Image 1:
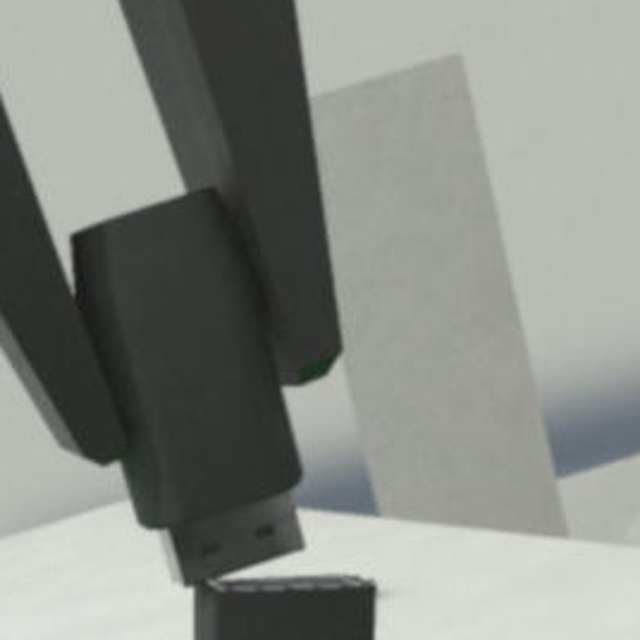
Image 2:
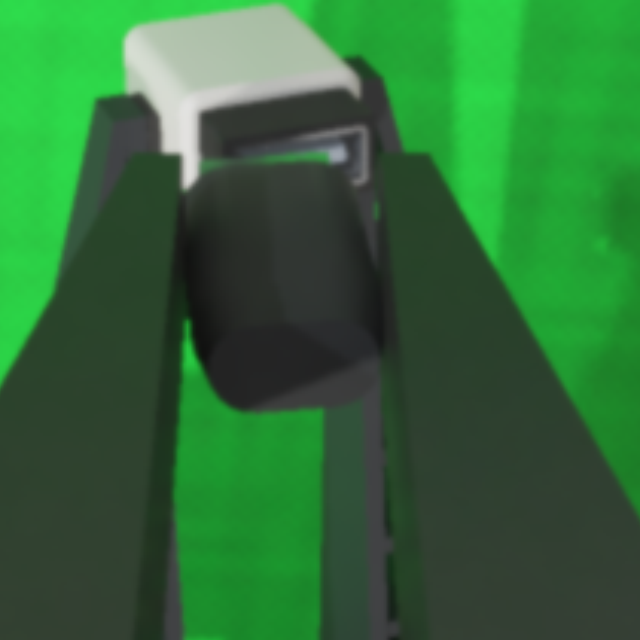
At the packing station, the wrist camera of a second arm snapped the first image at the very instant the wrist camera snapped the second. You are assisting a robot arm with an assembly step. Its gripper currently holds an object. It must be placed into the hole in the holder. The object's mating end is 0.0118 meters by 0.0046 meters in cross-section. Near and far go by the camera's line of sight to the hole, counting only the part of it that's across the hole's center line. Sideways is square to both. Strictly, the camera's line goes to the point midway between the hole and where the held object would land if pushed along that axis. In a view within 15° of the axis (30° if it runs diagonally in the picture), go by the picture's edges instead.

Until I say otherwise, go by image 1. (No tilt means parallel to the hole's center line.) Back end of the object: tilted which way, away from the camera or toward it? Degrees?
Toward the camera, 4.9°
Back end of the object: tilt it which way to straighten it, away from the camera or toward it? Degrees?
Away from the camera, 4.9°
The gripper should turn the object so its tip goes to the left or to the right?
So the tip goes to the left.
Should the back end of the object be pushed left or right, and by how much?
Right, 15.0°
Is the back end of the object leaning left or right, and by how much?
Left, 15.0°
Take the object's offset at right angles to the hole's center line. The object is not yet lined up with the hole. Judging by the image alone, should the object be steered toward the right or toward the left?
Toward the right
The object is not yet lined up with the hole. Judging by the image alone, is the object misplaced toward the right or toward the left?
Toward the left
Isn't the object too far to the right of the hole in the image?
No
